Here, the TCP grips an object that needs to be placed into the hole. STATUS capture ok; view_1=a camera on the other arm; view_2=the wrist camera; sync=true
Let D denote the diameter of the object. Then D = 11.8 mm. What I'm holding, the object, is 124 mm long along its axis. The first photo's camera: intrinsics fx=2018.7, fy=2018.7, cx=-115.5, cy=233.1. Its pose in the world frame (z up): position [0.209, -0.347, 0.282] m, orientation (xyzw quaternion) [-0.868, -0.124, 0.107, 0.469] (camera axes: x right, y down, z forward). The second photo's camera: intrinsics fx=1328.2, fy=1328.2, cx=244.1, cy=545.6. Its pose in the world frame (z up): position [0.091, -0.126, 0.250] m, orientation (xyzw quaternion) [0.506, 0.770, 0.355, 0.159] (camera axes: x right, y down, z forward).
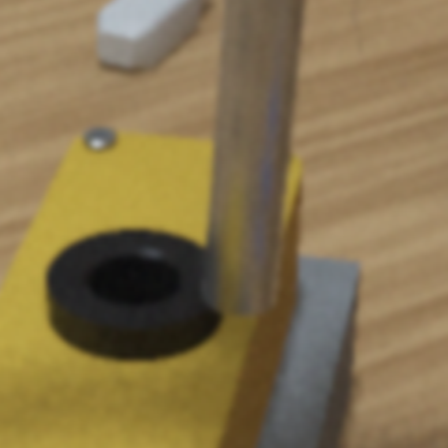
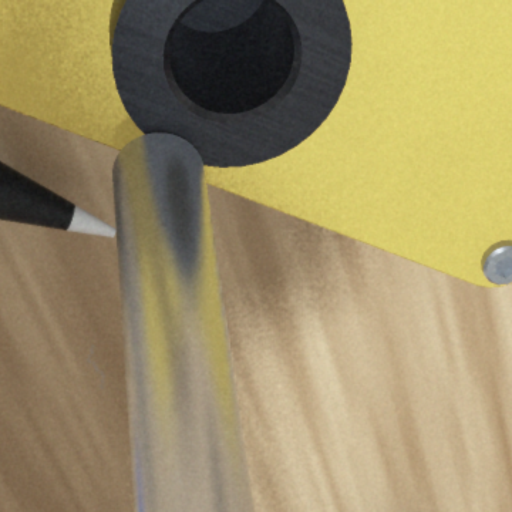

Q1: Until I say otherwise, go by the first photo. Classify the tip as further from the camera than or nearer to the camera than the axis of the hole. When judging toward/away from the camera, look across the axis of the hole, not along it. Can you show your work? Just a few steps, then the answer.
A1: The first photo: tip at x=238, y=294, hole at x=134, y=276
The second photo: tip at x=158, y=174, hole at x=232, y=58
Let g be the gap along the axis, d the offset away from the first photo's camera, and s the offset to the right in the first photo
s ≈ 16.7 mm
In the first photo it looks -3.0 mm out along the axis: 0.83 g + 0.56 d - 0.02 s = -3.0
In the second photo it looks -12.7 mm across the axis (right is positive): 0.88 d - 0.47 s = -12.7
Solving: g = 0.5 mm, d = -5.5 mm
Answer: nearer

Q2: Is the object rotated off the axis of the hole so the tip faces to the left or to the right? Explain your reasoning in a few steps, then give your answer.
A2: Tip at x=238, y=294
50 mm back along its center line: x=263, y=13
If it were straight, that would be at x=247, y=13
The difference has a component of 16.1 px to the right
At about 6.95 px/mm, that's 16.1 / 6.95 = 2.3 mm
Its tail end leans asin(2.3 / 50) = 3° that way, so its tip points to the left
Answer: left
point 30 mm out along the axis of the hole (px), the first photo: x=133, y=115
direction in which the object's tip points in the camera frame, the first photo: [0.02, 0.84, 0.54]
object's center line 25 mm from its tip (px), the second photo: x=171, y=293
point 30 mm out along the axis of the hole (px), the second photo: x=263, y=186
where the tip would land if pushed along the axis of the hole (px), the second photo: x=158, y=172
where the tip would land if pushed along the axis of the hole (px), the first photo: x=238, y=297

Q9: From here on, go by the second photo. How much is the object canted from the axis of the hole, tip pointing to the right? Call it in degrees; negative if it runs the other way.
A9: 1

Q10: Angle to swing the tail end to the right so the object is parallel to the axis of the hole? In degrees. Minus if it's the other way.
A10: 1
